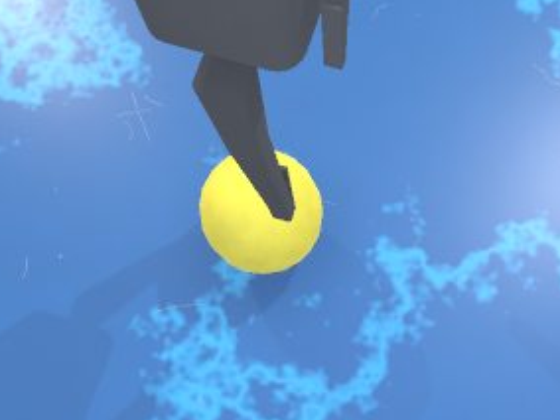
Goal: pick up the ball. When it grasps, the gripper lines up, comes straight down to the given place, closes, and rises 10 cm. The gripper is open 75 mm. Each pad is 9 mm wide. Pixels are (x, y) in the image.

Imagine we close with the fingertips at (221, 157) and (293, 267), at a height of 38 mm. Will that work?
Yes
